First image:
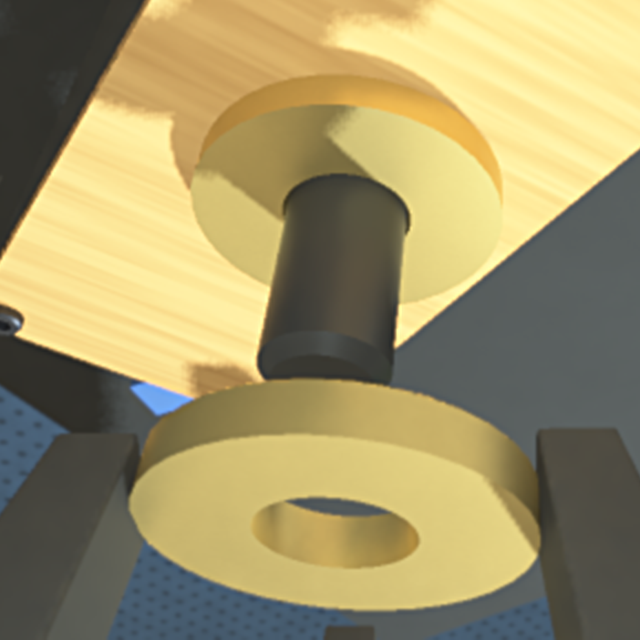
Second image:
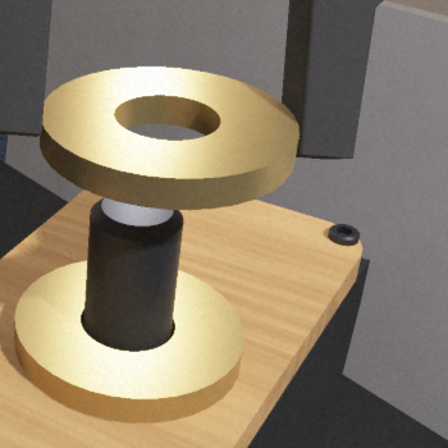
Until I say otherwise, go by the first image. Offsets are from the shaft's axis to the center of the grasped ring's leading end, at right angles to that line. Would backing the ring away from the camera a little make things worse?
No

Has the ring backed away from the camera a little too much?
No

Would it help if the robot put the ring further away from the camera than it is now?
Yes

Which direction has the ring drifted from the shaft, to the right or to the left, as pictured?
It has drifted to the right.

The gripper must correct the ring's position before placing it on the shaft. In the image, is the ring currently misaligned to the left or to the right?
To the right

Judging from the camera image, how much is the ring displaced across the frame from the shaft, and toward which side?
3.8 mm toward the right
